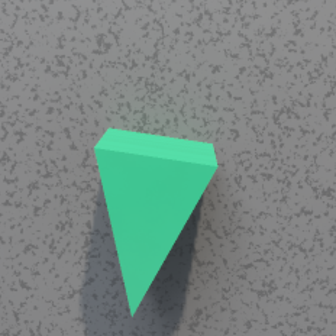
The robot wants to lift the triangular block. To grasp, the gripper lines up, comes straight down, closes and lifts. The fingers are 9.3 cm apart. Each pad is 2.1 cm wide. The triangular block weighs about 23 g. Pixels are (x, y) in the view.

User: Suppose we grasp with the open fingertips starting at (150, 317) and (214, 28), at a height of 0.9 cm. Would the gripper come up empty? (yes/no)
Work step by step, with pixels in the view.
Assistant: Way in: clear.
The fingers overlap it by 2.5 cm from their tips.
Width at the pads: 4.6 cm
Once gripped, the pads press on it head-on.
Weight: about 23 g
Center of mass: (151, 195), 0.7 cm horizontally from the middle of where it's gripped
The pads can hold that.
Answer: no
